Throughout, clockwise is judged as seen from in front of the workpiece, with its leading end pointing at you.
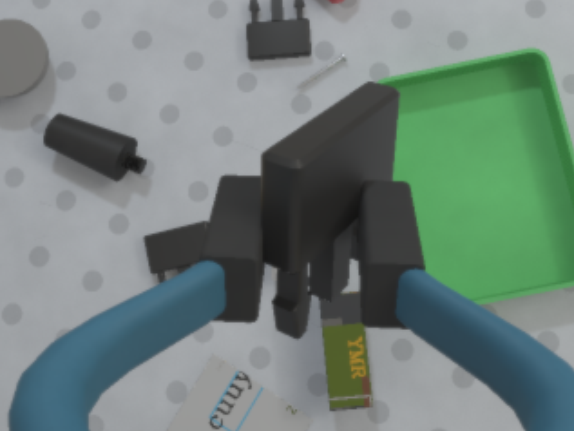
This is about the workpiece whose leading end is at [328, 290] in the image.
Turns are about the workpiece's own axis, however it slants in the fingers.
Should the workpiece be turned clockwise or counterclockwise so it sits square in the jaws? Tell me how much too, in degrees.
30 degrees clockwise

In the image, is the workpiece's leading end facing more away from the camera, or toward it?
Away
